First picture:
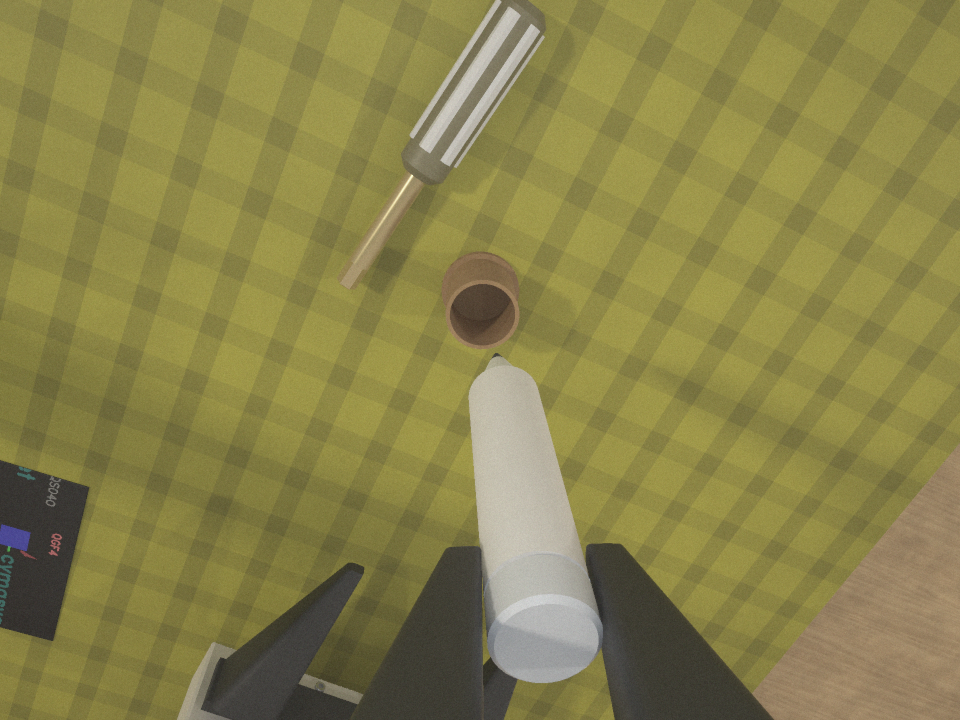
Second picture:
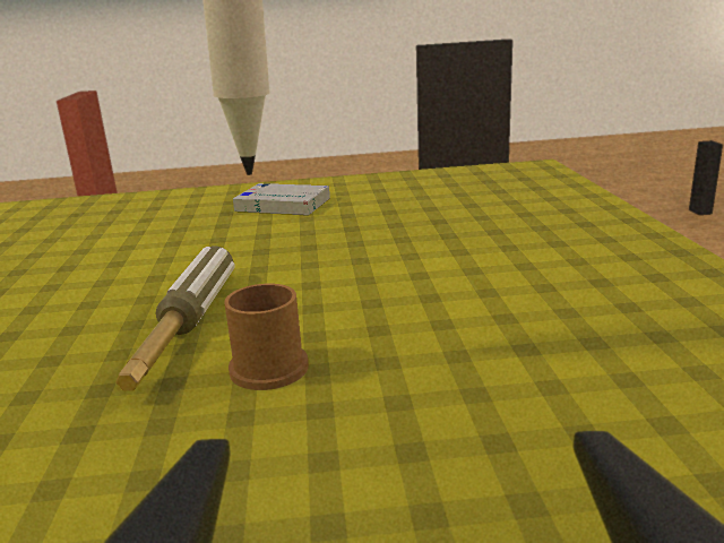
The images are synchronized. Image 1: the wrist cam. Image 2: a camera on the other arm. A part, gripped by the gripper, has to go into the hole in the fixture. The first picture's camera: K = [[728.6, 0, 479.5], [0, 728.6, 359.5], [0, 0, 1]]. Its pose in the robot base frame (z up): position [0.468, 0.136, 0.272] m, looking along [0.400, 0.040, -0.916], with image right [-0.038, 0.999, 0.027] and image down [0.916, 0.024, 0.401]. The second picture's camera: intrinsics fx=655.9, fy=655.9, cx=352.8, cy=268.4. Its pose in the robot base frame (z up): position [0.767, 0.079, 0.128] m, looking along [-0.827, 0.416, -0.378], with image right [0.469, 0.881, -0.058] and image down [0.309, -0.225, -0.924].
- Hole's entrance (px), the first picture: (482, 315)
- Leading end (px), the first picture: (496, 355)
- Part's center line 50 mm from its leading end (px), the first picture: (511, 442)
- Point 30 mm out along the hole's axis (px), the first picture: (485, 347)
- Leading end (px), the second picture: (249, 174)
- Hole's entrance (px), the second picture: (260, 297)
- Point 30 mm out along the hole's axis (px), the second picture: (250, 219)
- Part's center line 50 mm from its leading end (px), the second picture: (234, 19)
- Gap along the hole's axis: 44.8 mm
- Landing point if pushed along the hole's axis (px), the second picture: (263, 292)
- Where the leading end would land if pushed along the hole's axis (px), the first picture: (490, 305)
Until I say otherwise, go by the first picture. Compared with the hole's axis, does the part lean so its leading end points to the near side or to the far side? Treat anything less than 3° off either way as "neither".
neither
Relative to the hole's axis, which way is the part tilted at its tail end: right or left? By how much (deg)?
Right, 1°
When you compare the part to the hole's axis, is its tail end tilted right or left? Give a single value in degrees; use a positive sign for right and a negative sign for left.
1
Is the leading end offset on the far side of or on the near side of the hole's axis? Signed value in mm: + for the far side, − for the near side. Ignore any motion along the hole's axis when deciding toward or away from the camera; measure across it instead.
-3.4
